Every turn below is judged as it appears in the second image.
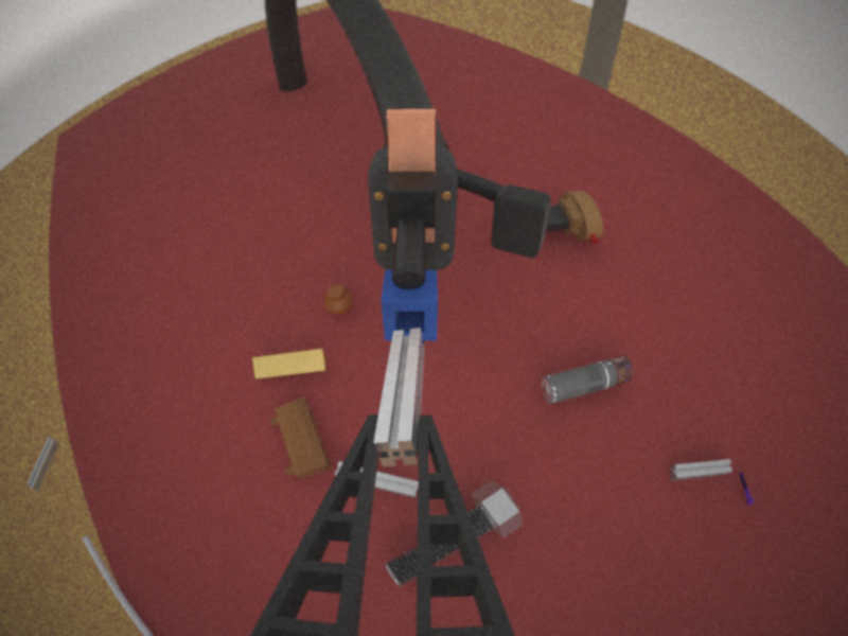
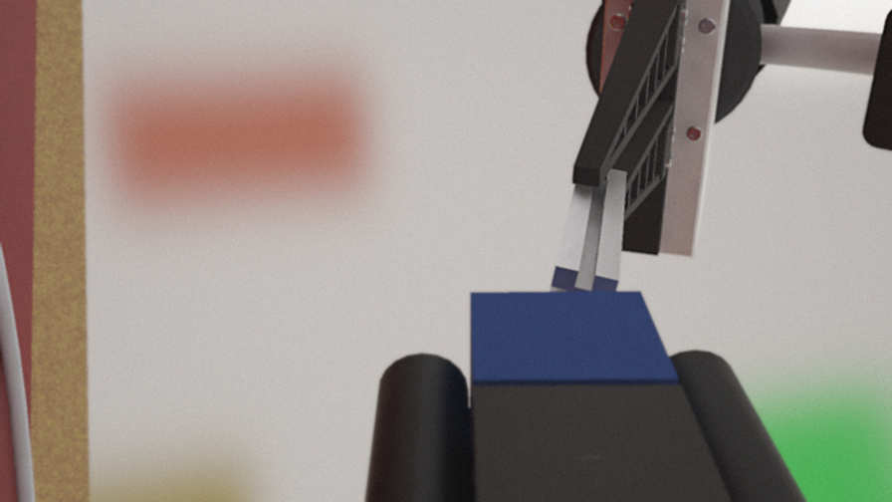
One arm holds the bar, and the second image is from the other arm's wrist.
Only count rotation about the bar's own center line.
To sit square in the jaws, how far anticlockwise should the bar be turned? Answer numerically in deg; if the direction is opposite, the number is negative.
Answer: 9

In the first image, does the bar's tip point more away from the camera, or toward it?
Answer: Away

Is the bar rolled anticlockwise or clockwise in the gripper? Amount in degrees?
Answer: Clockwise, 9°
